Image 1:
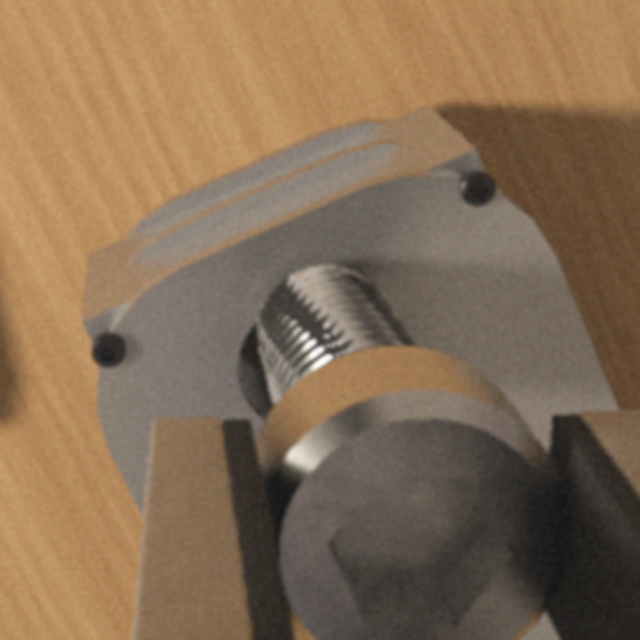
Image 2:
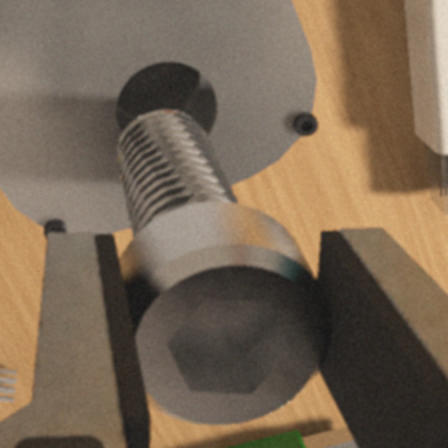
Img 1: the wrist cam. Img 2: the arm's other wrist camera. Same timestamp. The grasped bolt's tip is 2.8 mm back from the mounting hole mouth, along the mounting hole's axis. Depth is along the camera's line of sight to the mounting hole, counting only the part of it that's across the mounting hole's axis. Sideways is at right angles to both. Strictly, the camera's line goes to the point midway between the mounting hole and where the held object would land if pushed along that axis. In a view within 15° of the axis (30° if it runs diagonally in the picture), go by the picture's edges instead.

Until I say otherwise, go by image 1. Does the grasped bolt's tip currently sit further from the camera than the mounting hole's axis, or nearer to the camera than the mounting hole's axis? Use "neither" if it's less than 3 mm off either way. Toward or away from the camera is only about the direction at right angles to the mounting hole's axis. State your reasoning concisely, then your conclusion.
Image 1: leading end at (323, 327), mounting hole at (310, 366)
Image 2: leading end at (161, 150), mounting hole at (166, 110)
Let g be the gap along the axis, d the offset away from image 1's camera, and s the offset to the right in image 1
s ≈ 3.1 mm
In image 1 it looks -3.7 mm out along the axis: 0.43 g + 0.9 d - 0.02 s = -3.7
In image 2 it looks 5.9 mm out along the axis: 0.4 g - 0.91 d - 0.05 s = 5.9
Solving: g = 2.8 mm, d = -5.4 mm
Final answer: Nearer
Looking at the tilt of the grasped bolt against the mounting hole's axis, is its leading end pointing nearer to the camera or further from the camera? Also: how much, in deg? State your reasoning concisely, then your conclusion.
If it were straight, the grasped bolt would be seen about 24° from end-on
It's seen about 22° from end-on
Its tail end leans 24 - 22 = 2° nearer to the camera, so its leading end points further from the camera
Final answer: 2° further
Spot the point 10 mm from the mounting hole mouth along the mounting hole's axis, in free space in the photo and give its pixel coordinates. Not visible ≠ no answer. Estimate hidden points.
(323, 404)
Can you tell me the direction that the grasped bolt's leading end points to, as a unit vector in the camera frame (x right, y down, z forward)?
[-0.04, -0.16, 0.99]
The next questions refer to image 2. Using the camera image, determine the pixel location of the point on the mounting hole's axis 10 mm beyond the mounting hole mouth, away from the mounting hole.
(176, 134)
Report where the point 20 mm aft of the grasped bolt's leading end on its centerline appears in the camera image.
(183, 213)
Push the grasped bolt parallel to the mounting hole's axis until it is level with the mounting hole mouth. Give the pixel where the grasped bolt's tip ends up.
(159, 143)
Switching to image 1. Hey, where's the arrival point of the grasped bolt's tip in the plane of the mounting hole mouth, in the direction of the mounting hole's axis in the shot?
(320, 318)
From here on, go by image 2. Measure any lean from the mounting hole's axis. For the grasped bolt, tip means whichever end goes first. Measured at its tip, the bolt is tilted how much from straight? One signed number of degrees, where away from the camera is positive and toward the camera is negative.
-2°
